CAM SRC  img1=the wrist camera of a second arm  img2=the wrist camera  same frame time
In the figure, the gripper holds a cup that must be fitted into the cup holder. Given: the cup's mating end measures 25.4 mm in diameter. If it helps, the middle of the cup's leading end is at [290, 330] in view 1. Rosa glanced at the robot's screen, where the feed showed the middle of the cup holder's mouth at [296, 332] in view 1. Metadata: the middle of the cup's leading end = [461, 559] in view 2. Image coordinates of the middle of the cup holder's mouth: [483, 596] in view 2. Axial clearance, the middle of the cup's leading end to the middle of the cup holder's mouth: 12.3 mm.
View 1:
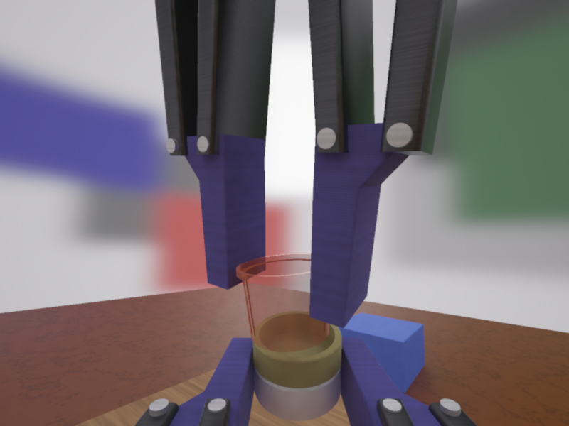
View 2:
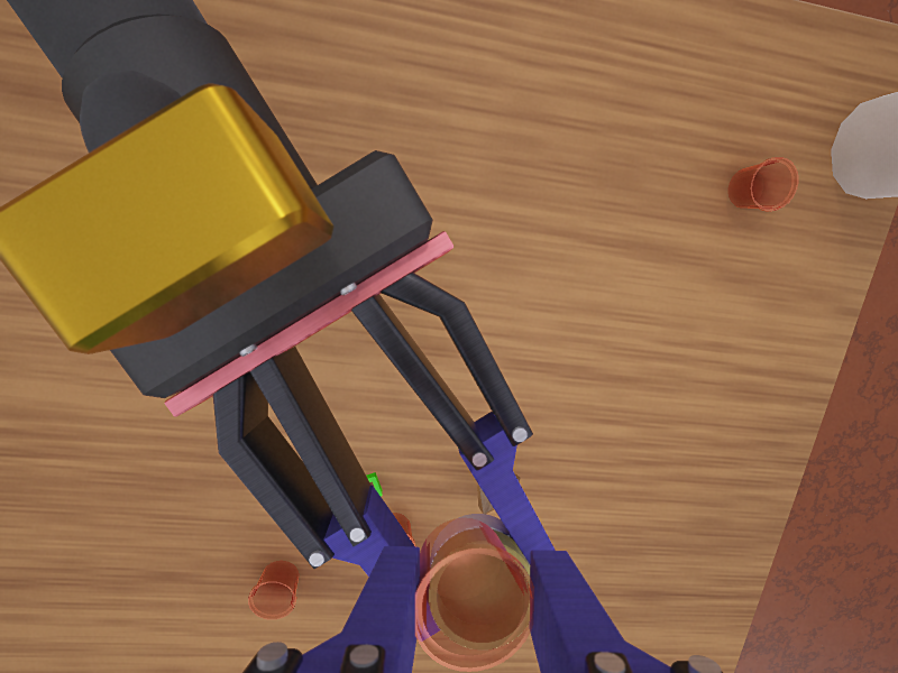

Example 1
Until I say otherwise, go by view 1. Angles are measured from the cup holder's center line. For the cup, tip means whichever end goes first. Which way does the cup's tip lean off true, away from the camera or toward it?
Toward
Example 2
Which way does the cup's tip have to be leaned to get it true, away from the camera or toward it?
Away
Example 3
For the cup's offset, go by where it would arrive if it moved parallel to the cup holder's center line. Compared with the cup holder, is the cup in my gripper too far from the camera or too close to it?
It's too close to the camera.
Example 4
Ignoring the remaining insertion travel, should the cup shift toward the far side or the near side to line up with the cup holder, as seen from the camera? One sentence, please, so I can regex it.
It should shift toward the far side.
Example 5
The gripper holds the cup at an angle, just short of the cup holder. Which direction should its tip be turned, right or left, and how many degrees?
Left, 4 degrees
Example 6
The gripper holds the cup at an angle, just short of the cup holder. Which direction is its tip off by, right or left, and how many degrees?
Right, 4 degrees
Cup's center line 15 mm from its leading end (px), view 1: [286, 285]
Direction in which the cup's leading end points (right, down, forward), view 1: [0.08, 1.00, 0.04]
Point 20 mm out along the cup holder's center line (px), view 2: [489, 638]
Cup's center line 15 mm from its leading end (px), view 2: [470, 591]
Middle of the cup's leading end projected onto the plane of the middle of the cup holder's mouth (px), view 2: [460, 540]
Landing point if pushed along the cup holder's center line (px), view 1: [290, 365]
